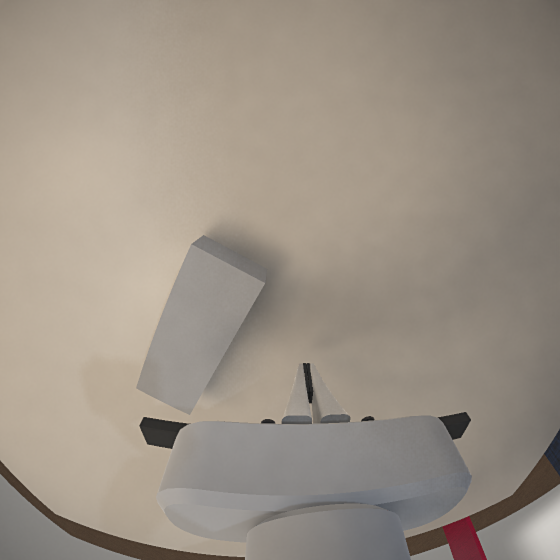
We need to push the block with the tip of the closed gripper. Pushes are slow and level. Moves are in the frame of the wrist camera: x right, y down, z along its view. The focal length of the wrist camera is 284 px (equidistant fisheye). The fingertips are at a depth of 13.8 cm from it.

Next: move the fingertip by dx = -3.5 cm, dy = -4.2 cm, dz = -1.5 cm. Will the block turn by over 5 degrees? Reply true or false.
true
